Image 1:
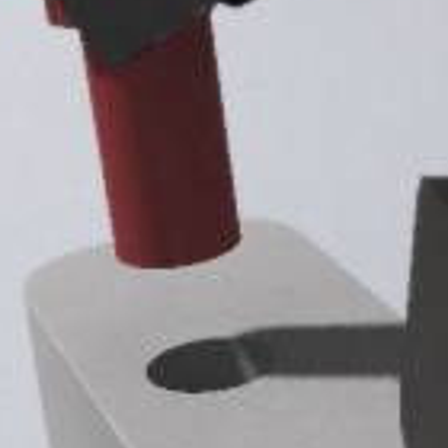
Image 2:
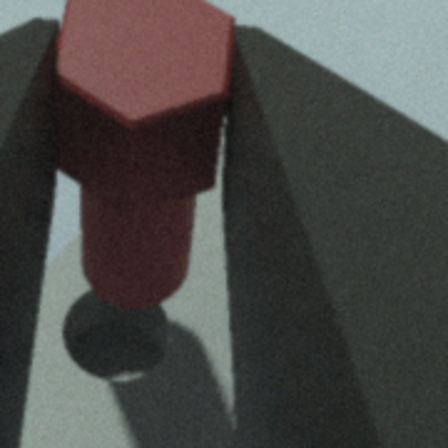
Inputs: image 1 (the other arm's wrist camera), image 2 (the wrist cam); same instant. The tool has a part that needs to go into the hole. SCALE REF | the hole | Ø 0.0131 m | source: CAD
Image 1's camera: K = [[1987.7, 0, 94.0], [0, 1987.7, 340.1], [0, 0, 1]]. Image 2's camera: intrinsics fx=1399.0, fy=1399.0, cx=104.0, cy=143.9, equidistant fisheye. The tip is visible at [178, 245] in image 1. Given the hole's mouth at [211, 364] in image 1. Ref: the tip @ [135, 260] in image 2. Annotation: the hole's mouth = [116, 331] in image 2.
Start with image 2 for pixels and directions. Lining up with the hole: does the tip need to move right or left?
Left
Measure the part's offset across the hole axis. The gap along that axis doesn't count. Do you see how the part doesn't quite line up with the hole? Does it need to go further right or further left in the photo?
It needs to go further left.
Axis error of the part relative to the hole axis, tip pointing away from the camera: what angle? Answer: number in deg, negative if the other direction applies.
-1
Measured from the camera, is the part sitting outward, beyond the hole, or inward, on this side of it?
Outward
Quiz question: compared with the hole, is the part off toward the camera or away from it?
Away from it
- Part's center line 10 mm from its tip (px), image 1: [163, 148]
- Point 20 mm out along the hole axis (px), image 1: [185, 172]
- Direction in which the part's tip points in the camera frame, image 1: [0.16, 0.91, 0.38]
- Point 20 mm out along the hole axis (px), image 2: [119, 251]
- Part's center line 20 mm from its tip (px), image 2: [139, 164]
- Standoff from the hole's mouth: 11.5 mm
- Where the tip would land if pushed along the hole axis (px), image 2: [132, 305]
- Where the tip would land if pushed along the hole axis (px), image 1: [192, 351]
